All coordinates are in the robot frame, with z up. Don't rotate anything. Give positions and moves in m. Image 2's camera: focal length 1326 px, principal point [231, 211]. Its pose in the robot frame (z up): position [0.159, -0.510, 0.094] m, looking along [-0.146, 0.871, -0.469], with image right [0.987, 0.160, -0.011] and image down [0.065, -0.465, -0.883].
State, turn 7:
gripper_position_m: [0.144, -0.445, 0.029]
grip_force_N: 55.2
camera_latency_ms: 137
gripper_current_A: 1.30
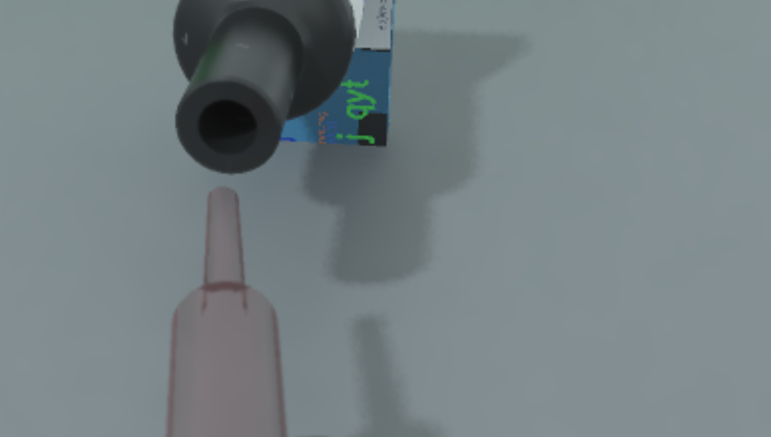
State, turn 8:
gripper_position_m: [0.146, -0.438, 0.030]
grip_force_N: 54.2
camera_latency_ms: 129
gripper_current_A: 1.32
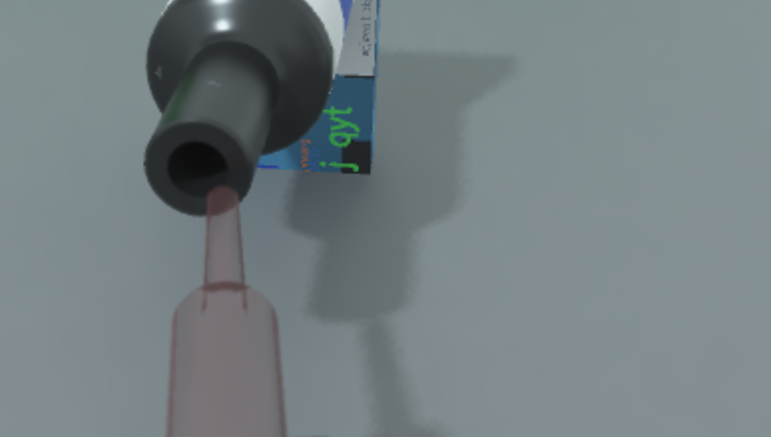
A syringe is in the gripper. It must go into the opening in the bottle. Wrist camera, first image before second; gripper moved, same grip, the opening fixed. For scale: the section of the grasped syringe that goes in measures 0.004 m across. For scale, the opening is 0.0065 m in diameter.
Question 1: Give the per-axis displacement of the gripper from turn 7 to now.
[0.002, 0.007, 0.001]
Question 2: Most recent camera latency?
129 ms
